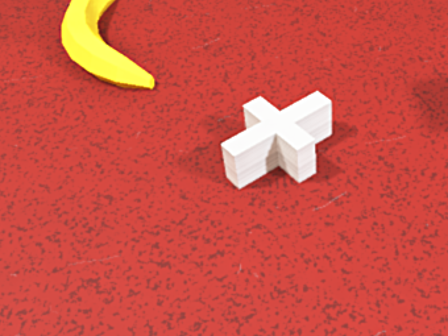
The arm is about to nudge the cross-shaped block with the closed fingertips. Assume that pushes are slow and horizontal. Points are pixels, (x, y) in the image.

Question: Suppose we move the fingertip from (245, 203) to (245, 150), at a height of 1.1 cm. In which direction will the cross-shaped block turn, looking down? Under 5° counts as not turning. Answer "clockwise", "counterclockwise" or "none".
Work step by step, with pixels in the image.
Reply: In the image, it goes mostly up.
The center of mass is at (279, 138). Projected to the push's height, it's at (279, 143).
The push's line passes left of the center of mass.
Pushing up, left of the center of mass, turns it clockwise.
Answer: clockwise
